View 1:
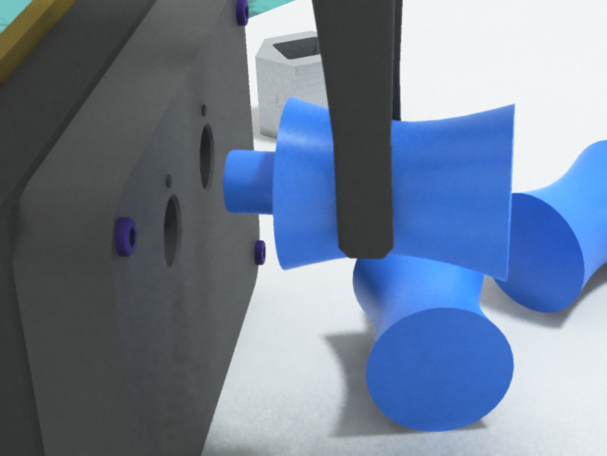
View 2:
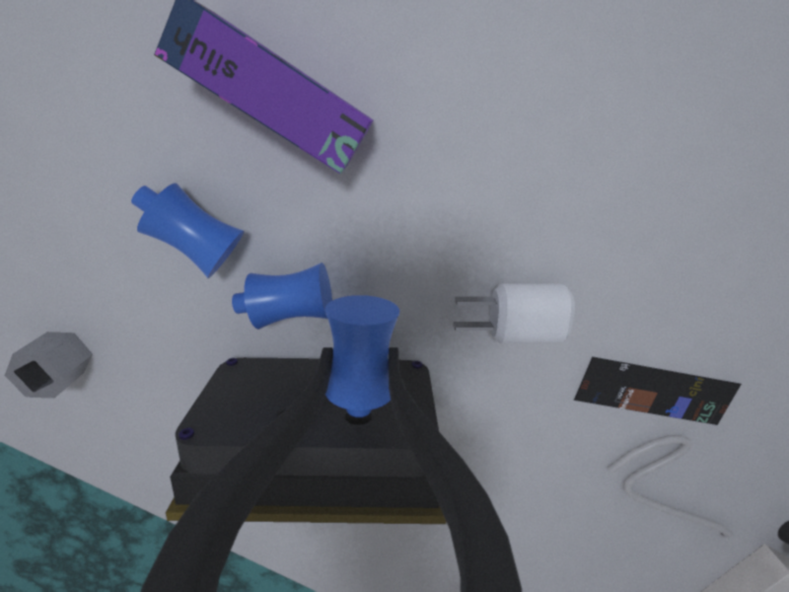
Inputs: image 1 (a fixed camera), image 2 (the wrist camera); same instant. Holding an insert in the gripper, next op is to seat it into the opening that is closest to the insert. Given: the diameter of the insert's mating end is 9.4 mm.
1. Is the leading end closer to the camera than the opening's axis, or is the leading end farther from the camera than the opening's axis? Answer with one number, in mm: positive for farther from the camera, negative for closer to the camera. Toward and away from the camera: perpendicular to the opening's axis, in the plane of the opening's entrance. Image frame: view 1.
-4.8
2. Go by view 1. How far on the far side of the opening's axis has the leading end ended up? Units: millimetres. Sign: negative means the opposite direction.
-4.8
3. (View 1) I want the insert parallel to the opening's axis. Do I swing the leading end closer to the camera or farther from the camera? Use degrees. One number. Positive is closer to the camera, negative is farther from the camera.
1.5
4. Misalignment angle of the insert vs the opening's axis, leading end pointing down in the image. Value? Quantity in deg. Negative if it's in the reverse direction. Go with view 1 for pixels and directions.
-1.6
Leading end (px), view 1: [229, 181]
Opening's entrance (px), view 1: [173, 232]
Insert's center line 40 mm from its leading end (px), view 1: [502, 192]
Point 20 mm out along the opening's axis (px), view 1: [302, 235]
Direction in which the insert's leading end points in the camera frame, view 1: [-0.99, -0.05, 0.16]
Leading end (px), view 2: [358, 409]
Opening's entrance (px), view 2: [358, 415]
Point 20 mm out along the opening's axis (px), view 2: [358, 372]
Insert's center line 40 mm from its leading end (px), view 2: [362, 312]
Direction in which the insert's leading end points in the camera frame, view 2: [-0.05, 0.93, 0.36]
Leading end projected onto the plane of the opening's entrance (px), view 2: [358, 430]
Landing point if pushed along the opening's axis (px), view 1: [166, 180]
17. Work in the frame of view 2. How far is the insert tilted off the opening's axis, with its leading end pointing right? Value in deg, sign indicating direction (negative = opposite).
-2.1
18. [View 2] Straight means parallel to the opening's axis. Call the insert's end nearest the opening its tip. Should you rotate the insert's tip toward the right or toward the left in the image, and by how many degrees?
Toward the right, 2.1°
